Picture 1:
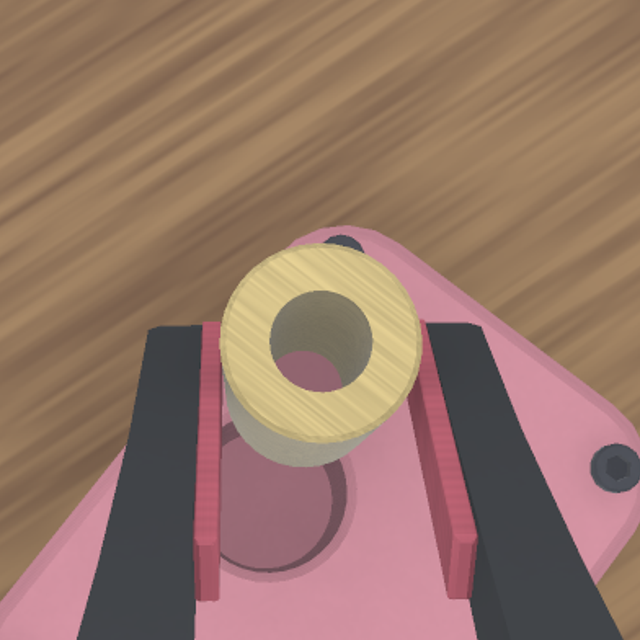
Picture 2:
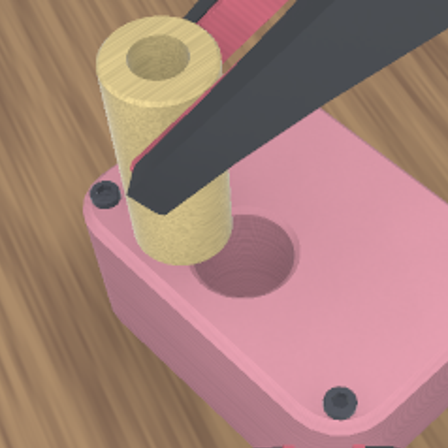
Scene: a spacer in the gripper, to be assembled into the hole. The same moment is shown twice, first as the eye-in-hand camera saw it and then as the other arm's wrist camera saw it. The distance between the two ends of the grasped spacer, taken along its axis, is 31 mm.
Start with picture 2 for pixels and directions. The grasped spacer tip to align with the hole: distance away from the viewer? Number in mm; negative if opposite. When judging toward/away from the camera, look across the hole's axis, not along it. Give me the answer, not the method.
-5.9

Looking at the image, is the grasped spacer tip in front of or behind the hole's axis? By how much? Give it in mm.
Behind, 5.9 mm
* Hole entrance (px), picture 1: (267, 491)
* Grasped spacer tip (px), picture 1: (302, 389)
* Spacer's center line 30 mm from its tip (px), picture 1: (320, 343)
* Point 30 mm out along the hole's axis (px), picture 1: (274, 475)
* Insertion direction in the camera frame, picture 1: [0.01, 0.16, 0.99]
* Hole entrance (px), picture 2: (243, 251)
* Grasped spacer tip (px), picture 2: (183, 225)
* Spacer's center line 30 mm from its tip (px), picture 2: (159, 64)
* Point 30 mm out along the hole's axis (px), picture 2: (235, 94)
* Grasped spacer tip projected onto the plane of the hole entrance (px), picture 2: (183, 225)
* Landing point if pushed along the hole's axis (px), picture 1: (302, 389)
